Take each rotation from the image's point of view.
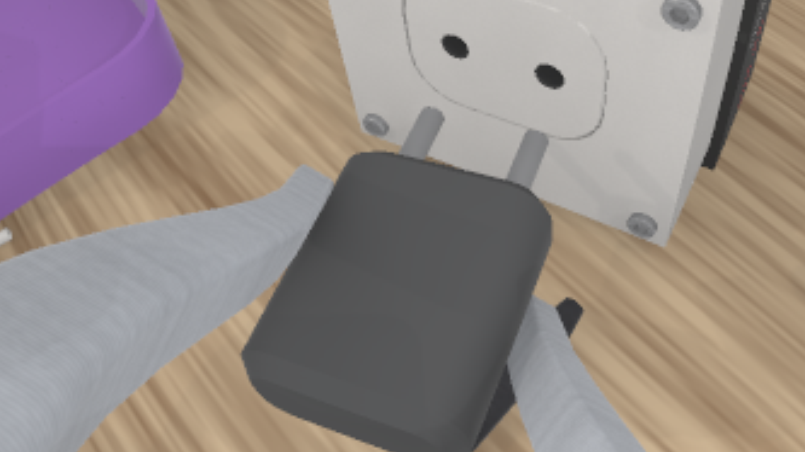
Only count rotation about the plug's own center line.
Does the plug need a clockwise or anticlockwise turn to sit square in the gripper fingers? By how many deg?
29 degrees clockwise
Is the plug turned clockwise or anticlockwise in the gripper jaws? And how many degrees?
29 degrees anticlockwise
